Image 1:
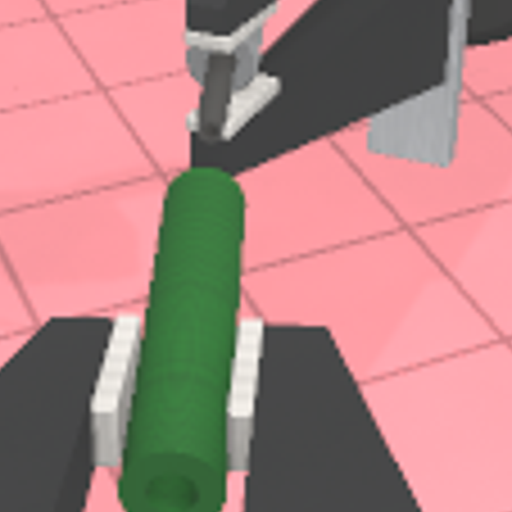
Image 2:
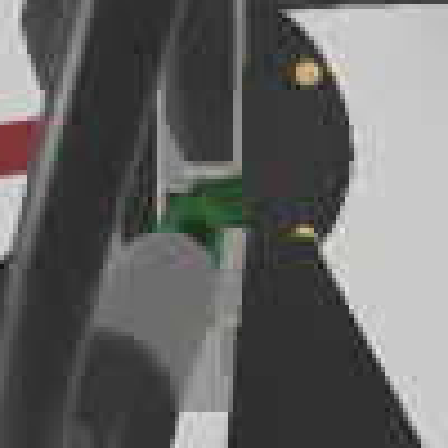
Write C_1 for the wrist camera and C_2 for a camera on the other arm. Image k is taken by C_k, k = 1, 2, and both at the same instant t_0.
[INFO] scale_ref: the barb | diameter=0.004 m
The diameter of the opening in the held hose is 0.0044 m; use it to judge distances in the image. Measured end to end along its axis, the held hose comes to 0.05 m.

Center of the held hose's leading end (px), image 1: (205, 202)
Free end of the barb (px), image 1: (209, 130)
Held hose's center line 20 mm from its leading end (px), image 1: (194, 299)
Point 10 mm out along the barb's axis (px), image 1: (202, 168)
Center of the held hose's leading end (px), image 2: (194, 234)
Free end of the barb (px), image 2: (185, 249)
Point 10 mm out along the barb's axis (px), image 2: (192, 236)
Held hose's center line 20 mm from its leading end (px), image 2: (207, 218)
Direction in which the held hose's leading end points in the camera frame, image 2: [0.00, 0.13, -0.99]
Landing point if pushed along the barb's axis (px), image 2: (180, 259)
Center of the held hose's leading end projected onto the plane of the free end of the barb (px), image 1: (218, 127)

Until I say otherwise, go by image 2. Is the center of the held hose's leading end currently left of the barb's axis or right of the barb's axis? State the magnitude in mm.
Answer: 0.5 mm left

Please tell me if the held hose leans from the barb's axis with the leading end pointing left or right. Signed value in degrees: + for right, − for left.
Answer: 0
